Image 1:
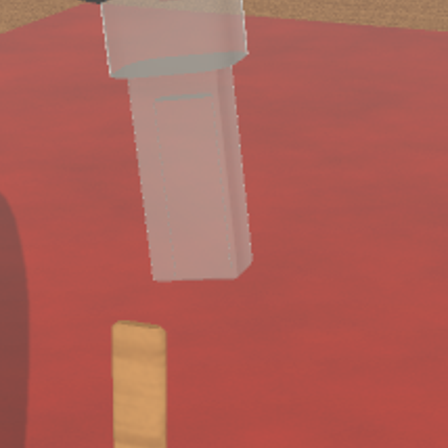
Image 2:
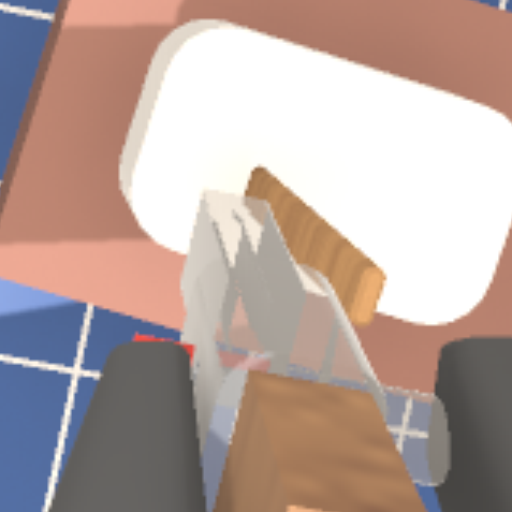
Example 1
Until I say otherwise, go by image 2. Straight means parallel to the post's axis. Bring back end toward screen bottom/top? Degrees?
Toward screen top, 7°
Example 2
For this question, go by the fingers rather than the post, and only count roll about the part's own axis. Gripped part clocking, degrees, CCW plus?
-12°
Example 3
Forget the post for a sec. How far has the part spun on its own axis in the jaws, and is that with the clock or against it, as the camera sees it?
12 degrees with the clock
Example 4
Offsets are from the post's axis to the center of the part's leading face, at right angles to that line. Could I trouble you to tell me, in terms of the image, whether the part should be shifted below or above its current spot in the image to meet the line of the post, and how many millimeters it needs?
Below, 5.8 mm
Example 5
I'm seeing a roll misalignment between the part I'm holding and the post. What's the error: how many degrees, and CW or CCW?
6° CCW
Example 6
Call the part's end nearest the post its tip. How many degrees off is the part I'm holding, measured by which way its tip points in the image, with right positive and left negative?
3°
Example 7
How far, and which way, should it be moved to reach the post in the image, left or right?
14.4 mm right
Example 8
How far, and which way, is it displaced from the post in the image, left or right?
14.4 mm left
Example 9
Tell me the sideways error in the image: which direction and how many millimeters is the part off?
Left, 14.4 mm
